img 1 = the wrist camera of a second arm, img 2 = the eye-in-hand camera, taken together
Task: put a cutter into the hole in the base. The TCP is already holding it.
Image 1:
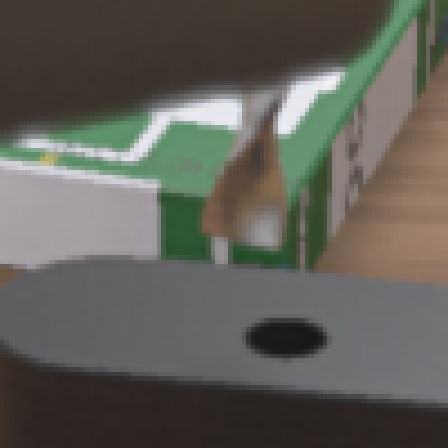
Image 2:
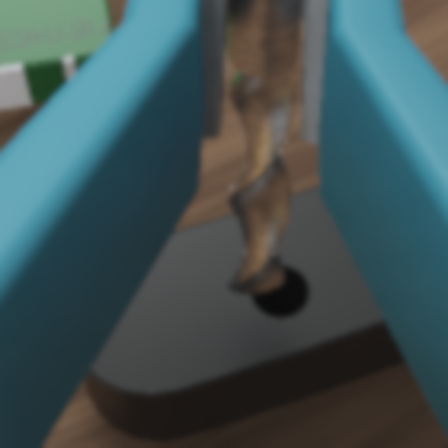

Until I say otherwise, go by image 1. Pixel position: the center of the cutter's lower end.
(241, 238)

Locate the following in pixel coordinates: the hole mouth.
(286, 338)

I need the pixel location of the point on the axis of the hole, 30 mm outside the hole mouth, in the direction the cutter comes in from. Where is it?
(289, 36)

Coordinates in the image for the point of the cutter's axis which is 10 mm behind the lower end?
(257, 130)

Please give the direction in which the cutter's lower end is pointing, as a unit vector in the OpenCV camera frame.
[-0.15, 0.93, 0.34]

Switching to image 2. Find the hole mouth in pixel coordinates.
(280, 291)

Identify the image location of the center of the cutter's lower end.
(256, 282)

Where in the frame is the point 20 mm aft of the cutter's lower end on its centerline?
(259, 185)

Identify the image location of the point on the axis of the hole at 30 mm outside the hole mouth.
(287, 206)

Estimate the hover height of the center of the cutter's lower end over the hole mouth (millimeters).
11

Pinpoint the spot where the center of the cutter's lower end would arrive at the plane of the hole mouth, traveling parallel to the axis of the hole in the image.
(255, 308)

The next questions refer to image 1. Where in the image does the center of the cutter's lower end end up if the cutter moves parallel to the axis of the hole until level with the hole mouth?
(241, 340)

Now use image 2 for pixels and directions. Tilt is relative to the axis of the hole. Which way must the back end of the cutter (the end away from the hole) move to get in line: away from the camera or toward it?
Toward it

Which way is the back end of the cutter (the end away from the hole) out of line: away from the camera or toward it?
Away from the camera

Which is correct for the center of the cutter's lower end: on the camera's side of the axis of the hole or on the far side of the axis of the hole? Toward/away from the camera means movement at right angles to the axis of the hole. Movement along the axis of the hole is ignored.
camera's side

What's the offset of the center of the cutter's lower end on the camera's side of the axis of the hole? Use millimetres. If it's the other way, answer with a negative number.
3

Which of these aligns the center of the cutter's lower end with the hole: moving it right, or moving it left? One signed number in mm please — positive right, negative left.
3

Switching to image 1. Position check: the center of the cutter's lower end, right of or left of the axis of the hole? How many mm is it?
4 mm left

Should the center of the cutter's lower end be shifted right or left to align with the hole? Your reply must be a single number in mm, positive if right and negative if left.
4

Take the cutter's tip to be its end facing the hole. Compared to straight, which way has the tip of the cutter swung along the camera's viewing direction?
Toward the camera

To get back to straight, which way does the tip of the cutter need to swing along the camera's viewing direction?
Away from the camera
